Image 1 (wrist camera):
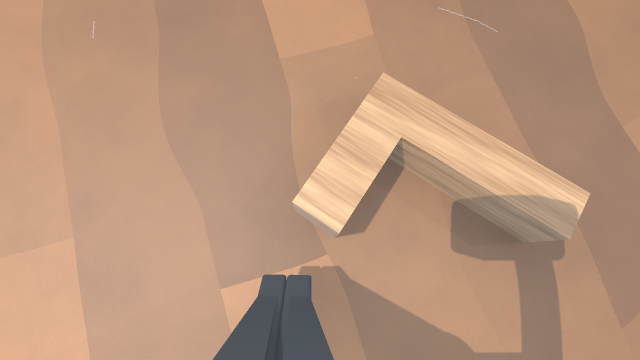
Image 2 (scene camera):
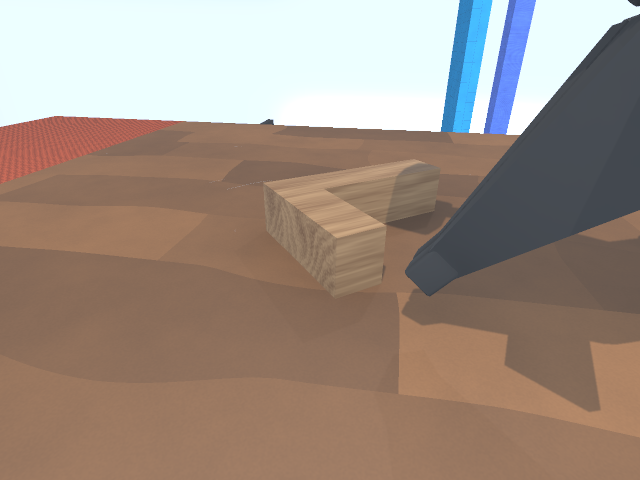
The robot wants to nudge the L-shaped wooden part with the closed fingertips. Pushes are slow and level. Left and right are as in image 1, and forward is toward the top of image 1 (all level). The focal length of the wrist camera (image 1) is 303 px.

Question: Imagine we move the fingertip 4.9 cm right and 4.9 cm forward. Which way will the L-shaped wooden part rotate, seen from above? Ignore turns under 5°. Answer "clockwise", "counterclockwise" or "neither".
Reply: clockwise
